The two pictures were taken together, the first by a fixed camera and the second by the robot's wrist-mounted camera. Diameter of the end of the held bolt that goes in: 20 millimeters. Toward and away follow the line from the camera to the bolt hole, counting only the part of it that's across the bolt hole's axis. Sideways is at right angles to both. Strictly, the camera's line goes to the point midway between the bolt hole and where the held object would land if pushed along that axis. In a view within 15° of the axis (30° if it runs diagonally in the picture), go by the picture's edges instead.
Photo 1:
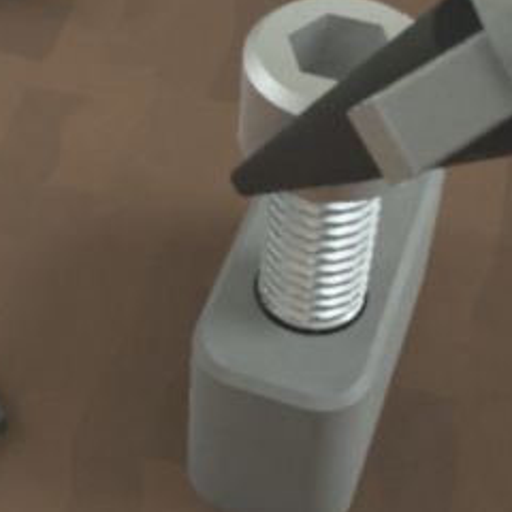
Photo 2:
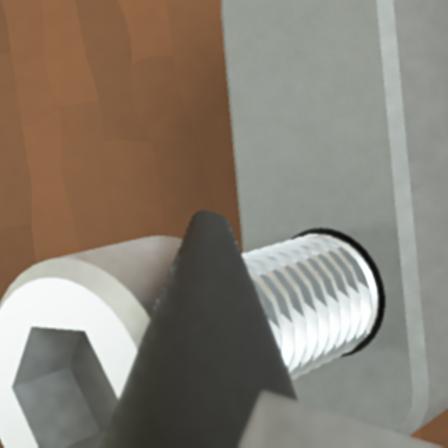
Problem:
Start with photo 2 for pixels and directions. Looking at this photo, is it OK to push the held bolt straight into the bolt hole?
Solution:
Yes. It's lined up and straight, so guide it straight in.
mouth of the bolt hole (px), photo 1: (310,291)
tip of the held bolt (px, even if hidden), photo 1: (311,290)
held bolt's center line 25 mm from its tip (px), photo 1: (322,199)
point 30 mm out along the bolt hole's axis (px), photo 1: (323,180)
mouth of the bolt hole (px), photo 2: (326,292)
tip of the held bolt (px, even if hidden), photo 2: (327,292)
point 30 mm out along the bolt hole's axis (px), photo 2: (218,334)
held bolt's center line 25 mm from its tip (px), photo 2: (239,326)
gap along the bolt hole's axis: 0 mm
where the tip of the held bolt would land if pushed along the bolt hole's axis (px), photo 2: (327,292)
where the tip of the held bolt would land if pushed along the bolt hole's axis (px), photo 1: (311,291)
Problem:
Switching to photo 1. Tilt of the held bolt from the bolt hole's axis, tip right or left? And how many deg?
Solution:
0.1 deg left
